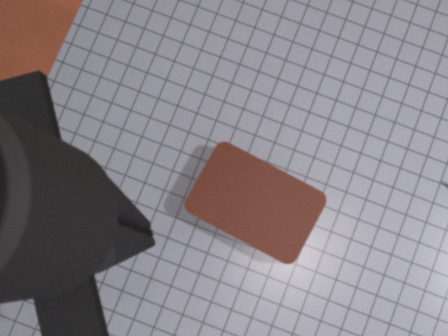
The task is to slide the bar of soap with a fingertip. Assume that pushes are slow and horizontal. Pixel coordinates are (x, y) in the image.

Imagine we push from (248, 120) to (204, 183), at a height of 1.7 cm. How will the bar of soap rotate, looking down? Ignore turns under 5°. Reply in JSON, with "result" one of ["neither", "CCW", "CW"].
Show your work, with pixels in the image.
In the image, it goes mostly down.
The center of mass is at (257, 204).
The push's line passes left of the center of mass.
Pushing down, left of the center of mass, turns it counterclockwise.
Answer: {"result": "CCW"}
